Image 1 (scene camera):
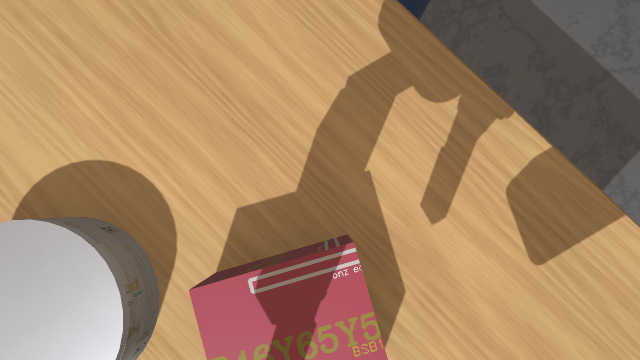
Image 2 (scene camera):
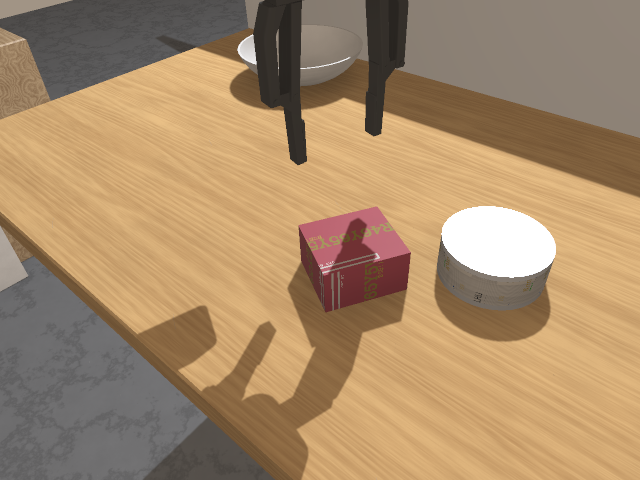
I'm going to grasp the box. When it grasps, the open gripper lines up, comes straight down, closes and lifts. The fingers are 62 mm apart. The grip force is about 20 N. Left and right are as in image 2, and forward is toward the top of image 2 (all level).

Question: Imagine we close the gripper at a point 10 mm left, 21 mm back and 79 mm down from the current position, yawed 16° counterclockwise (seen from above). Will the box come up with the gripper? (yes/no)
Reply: no
